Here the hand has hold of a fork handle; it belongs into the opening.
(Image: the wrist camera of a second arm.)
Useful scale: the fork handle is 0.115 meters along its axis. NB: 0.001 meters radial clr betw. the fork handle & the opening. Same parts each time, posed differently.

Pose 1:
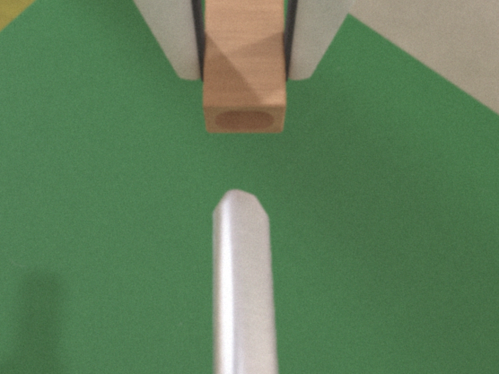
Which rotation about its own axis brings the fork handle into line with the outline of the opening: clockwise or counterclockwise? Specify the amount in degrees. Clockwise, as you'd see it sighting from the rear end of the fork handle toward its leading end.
Counterclockwise, 33 deg
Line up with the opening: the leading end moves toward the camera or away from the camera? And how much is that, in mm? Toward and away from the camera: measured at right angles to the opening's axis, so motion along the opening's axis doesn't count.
Away, 9 mm
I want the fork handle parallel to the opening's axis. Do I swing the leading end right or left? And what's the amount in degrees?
Right, 2 deg

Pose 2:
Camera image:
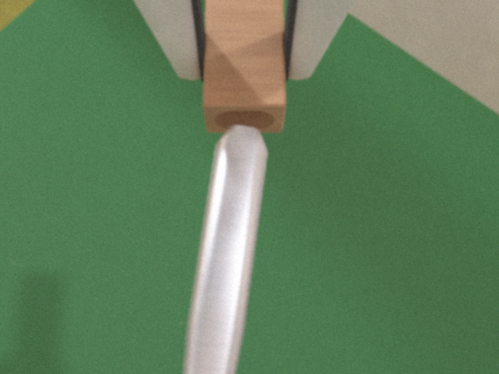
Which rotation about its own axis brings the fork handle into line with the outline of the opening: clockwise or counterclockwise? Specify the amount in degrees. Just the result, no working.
Counterclockwise, 5 deg
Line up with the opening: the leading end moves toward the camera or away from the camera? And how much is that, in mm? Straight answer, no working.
Away, 3 mm
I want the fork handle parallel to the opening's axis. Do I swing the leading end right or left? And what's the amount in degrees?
Left, 7 deg

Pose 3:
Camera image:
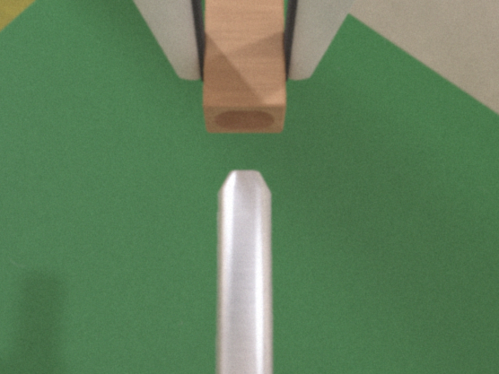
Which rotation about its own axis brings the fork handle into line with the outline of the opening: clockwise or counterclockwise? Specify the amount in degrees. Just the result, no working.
0 deg
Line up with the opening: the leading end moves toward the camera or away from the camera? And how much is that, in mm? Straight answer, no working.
0 mm
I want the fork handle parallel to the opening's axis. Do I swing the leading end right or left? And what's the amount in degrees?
0 deg

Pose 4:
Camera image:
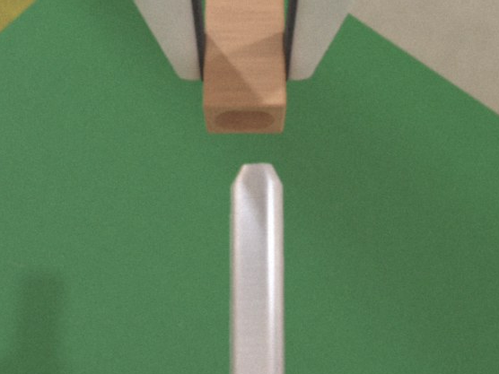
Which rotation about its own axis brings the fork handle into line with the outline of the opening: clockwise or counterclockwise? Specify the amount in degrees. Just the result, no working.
Clockwise, 15 deg
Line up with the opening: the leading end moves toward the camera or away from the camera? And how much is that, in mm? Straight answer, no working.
Away, 1 mm
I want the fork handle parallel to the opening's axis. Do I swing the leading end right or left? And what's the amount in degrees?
0 deg

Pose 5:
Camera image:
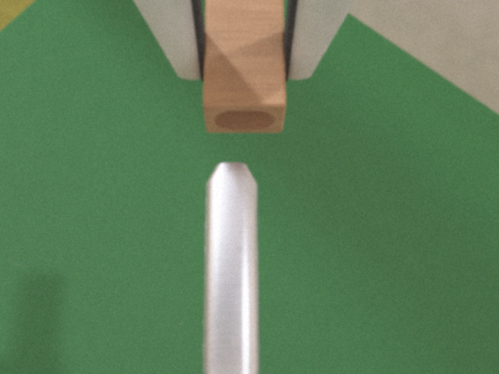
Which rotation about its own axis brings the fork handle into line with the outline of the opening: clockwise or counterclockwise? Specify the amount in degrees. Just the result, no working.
Clockwise, 4 deg
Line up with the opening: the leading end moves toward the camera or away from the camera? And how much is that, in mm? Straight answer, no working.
Toward, 3 mm
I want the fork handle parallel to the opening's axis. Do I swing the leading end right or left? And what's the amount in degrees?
0 deg

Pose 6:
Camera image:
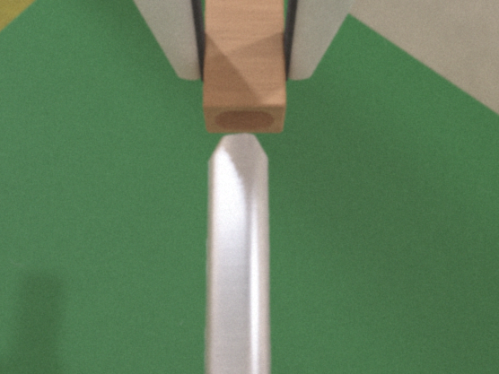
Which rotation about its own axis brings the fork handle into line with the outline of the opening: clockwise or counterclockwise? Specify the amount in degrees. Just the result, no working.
Clockwise, 16 deg
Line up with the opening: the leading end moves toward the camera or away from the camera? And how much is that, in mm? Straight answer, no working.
Away, 15 mm
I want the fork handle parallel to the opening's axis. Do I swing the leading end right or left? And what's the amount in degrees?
0 deg

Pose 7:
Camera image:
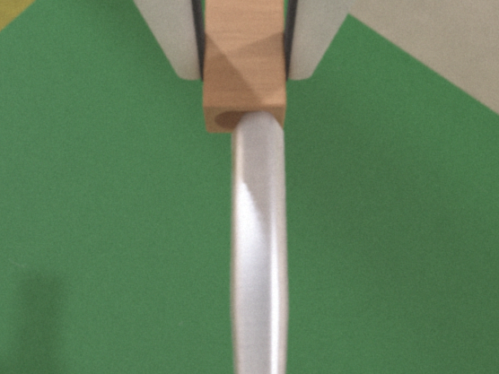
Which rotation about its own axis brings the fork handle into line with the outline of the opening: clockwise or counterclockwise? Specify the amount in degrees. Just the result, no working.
Clockwise, 11 deg
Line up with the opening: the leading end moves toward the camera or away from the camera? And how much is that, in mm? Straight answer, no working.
Away, 2 mm
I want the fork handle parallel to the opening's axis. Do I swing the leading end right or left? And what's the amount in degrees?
0 deg

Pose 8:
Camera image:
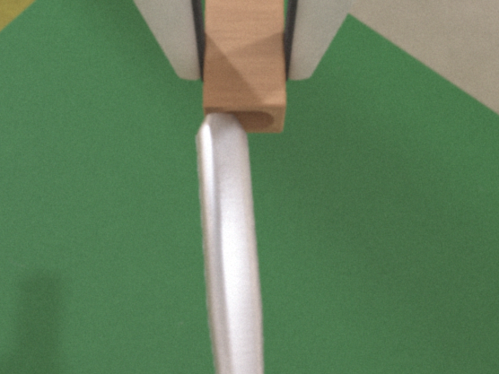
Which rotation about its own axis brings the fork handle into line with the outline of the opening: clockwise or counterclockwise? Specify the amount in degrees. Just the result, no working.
Counterclockwise, 21 deg
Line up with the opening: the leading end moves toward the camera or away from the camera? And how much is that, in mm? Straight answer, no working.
Away, 2 mm
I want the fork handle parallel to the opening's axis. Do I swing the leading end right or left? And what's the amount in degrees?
Right, 5 deg
